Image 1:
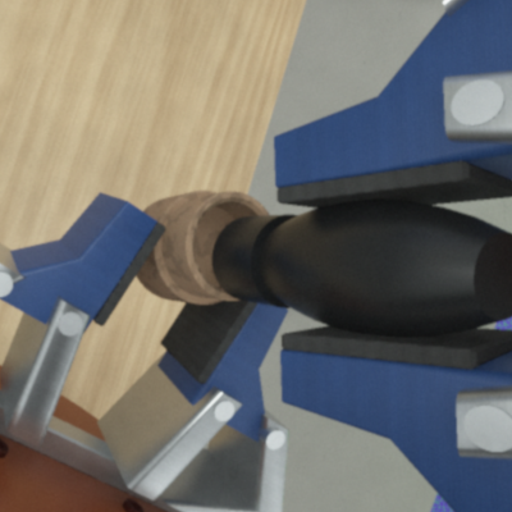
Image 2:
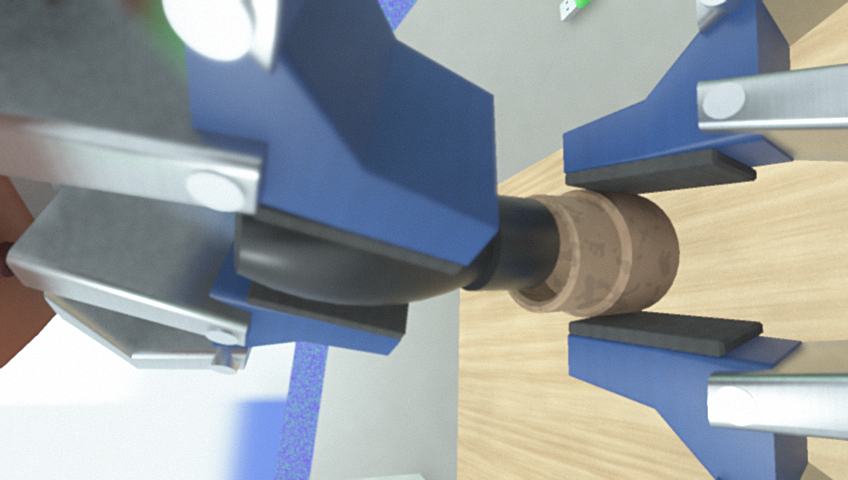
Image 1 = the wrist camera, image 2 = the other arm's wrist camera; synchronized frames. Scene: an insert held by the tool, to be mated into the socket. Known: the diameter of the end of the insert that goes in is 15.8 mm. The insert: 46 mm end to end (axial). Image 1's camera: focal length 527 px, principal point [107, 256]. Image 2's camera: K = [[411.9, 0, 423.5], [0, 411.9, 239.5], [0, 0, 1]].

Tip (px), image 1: [245, 258]
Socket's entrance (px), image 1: [235, 245]
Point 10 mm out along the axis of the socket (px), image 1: [268, 244]
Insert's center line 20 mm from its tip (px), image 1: [325, 263]
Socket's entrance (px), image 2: [531, 253]
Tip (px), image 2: [526, 243]
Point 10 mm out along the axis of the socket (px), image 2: [485, 254]
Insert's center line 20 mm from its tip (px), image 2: [426, 240]
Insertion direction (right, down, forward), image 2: [0.89, 0.01, 0.45]
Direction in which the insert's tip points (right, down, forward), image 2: [0.87, 0.03, 0.48]
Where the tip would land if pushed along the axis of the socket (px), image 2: [538, 243]
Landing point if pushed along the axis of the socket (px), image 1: [237, 258]
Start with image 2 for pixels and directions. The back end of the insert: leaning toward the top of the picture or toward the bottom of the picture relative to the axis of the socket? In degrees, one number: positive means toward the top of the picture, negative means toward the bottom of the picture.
2
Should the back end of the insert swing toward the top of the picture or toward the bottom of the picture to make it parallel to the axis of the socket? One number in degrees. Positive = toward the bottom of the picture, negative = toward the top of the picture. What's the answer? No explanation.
2
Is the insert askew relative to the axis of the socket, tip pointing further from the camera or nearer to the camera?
Further
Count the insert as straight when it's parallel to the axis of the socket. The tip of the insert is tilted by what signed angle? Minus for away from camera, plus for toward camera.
-2°
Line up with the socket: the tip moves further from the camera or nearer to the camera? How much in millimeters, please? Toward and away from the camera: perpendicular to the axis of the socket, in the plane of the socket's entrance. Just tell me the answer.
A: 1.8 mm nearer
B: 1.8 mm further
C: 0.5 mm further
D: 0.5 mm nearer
B
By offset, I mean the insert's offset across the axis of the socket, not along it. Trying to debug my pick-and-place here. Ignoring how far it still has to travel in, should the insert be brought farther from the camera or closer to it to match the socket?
Farther
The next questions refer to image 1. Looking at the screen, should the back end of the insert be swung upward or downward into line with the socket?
upward
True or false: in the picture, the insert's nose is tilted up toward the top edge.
True
